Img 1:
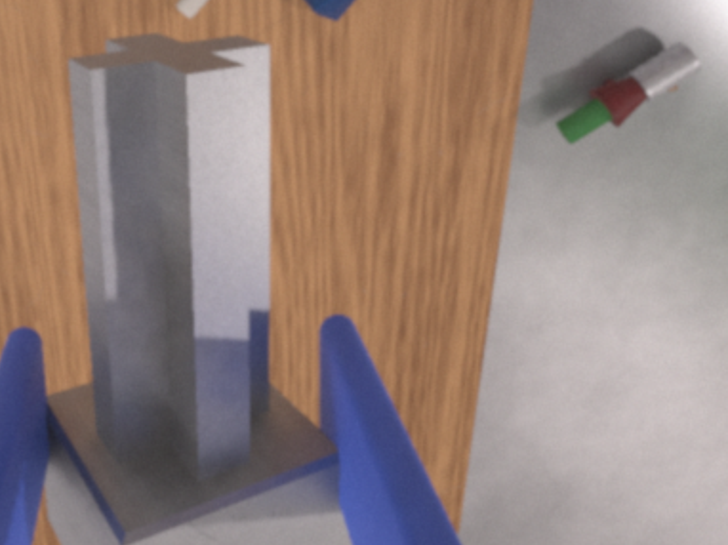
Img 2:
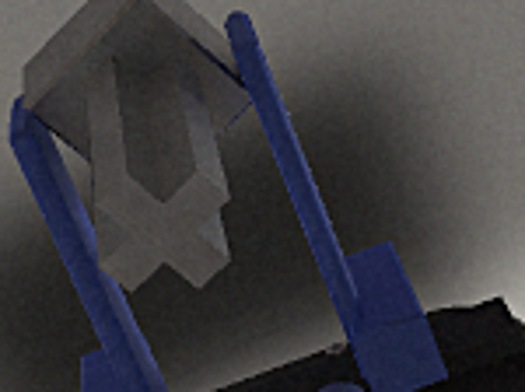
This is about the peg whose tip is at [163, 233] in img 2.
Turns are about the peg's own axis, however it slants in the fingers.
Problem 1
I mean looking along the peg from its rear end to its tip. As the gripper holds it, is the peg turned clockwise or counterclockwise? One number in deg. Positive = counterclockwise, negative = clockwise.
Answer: -25
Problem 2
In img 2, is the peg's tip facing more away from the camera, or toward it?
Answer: Toward
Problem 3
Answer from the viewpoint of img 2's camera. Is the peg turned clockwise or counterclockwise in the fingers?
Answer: Counterclockwise
